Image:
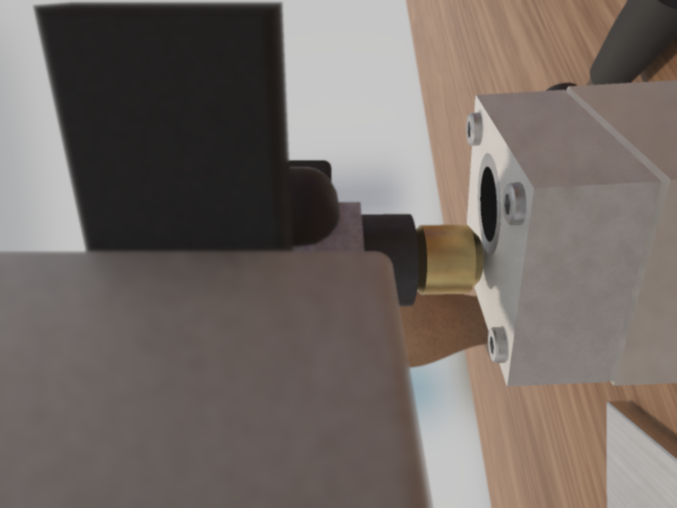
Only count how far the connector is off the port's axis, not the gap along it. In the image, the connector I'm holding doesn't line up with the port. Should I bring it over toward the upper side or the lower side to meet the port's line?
upper
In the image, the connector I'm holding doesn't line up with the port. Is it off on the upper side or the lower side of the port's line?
lower
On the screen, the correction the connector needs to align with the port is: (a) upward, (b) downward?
(a) upward
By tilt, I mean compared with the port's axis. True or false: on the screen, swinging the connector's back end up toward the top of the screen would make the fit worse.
True
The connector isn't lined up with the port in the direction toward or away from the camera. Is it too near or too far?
Too far
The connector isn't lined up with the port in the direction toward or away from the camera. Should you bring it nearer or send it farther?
Nearer
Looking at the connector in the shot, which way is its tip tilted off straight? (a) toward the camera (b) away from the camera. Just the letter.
b
